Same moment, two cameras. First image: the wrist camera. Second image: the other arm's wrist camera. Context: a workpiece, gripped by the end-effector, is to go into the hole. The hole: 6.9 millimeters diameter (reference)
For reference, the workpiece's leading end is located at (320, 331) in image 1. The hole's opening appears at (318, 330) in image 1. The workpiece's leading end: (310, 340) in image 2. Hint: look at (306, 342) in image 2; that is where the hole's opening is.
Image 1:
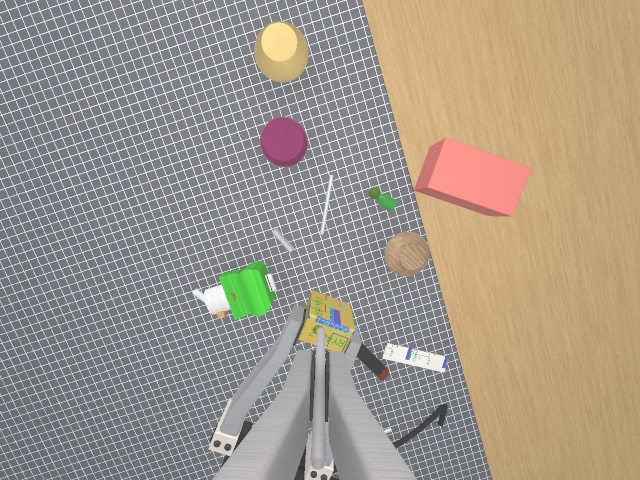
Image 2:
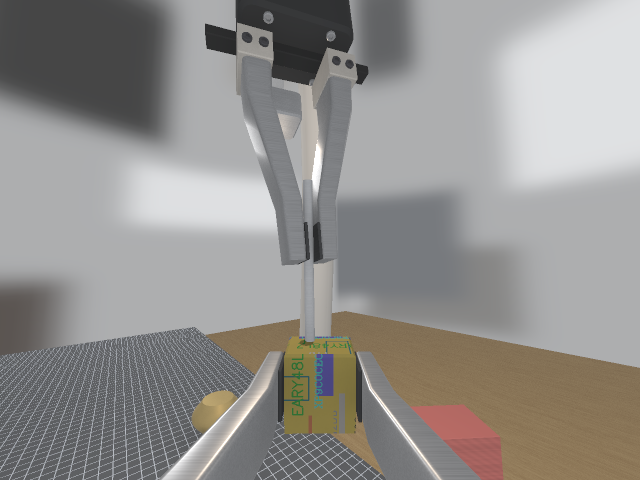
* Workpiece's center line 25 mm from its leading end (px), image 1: (320, 356)
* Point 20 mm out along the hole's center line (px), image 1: (317, 351)
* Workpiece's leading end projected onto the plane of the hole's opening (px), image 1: (320, 330)
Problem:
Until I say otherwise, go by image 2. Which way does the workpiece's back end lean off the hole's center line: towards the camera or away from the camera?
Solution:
Away
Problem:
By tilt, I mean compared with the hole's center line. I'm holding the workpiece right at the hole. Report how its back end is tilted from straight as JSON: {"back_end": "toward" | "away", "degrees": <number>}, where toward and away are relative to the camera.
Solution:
{"back_end": "away", "degrees": 3}
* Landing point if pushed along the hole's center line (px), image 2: (310, 342)
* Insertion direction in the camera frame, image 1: [0.02, -0.23, 0.97]
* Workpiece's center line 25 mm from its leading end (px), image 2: (309, 288)
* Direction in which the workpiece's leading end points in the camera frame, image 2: [0.02, 1.00, -0.03]
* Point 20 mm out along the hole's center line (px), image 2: (306, 301)
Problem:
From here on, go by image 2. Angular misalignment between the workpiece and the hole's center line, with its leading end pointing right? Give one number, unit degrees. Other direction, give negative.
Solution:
+1
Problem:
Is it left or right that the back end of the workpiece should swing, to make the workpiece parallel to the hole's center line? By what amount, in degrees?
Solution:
1° right
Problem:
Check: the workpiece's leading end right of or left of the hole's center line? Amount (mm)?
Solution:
1.6 mm right
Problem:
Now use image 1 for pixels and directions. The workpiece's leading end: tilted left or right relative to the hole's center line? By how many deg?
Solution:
0°
